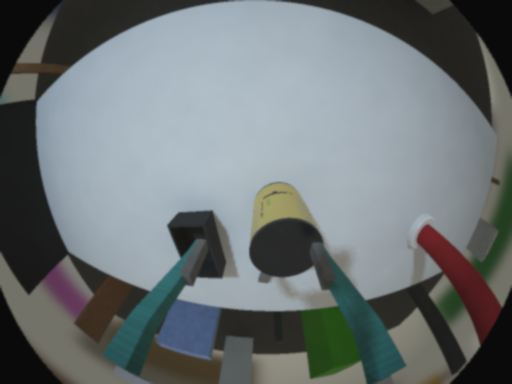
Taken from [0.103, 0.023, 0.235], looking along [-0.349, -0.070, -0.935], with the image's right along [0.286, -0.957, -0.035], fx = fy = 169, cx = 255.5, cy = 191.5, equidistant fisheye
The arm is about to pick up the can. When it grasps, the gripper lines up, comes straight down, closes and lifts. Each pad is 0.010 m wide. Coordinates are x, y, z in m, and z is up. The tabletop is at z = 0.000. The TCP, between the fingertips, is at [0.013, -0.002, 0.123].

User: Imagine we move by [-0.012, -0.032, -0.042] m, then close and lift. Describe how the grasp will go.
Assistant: It's held firmly, and lifts cleanly.

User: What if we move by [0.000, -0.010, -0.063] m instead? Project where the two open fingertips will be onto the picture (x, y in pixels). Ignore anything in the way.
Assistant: [230, 214] and [305, 216]

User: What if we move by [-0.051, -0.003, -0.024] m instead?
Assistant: [209, 264] and [288, 267]

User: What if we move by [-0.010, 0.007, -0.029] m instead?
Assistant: [207, 232] and [293, 236]

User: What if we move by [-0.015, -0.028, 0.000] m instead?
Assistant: [233, 264] and [327, 264]
